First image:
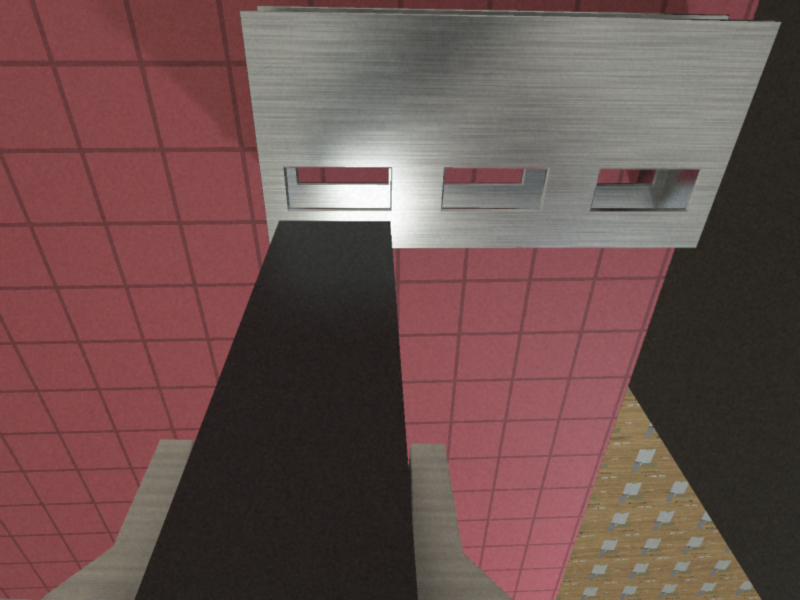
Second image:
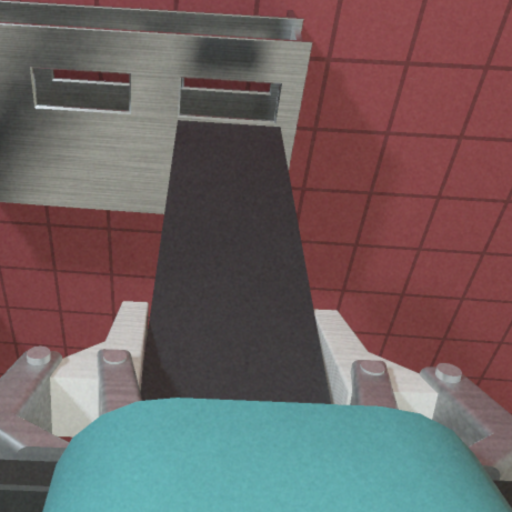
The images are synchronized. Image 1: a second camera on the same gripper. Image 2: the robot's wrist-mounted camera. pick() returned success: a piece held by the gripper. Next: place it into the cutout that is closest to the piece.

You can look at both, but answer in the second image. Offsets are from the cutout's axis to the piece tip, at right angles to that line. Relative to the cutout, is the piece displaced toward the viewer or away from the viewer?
Toward the viewer

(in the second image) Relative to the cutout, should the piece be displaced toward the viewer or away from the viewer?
Away from the viewer

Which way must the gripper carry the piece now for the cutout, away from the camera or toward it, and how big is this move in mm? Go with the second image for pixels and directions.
Away from the camera, 2.7 mm.

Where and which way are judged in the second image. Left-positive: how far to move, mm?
-0.7 mm

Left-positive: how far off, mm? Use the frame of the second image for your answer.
0.7 mm
